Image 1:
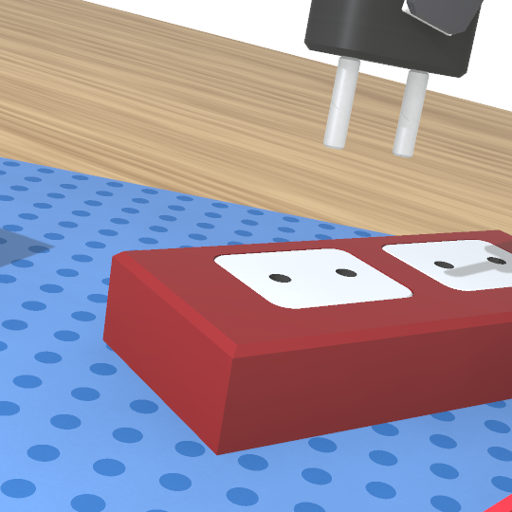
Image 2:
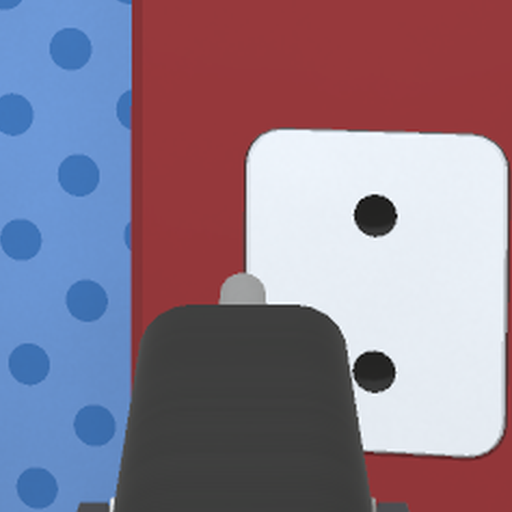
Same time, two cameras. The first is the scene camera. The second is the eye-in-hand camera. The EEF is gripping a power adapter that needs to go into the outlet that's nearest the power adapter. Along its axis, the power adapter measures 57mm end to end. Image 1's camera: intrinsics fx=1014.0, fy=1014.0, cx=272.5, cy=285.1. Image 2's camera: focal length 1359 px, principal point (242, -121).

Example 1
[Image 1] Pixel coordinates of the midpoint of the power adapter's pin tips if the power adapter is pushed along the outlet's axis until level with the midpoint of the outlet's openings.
(339, 296)
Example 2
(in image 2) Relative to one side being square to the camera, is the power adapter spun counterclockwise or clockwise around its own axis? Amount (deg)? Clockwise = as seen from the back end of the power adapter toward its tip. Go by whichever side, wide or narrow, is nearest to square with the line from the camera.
0°
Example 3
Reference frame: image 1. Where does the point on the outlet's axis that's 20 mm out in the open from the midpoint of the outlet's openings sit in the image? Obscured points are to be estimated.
(329, 192)
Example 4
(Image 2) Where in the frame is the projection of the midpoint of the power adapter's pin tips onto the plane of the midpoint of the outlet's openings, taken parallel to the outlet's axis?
(272, 274)
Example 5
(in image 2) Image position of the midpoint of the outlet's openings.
(374, 293)
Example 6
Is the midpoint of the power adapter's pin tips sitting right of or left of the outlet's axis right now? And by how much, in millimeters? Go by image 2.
left, 12.5 mm
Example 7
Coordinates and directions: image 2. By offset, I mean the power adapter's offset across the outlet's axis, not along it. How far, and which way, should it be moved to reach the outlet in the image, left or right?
12.5 mm right
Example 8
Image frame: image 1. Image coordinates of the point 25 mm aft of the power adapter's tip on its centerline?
(392, 30)
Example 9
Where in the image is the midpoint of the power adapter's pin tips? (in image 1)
(368, 152)
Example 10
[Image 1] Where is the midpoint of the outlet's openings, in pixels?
(314, 275)
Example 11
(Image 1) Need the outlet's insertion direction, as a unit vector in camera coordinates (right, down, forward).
[-0.16, 0.92, 0.35]
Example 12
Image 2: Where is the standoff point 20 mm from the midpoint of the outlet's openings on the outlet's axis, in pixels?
(372, 358)
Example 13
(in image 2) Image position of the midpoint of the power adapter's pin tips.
(242, 385)
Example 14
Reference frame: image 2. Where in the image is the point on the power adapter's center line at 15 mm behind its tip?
(242, 472)
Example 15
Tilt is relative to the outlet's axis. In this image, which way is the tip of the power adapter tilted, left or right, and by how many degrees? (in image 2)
Left, 7 degrees
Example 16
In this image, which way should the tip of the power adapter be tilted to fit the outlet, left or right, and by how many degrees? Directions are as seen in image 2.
Right, 7 degrees
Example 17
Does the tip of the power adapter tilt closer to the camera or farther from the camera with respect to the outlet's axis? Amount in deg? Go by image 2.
closer, 4°
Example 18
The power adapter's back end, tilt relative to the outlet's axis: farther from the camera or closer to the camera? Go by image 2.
farther
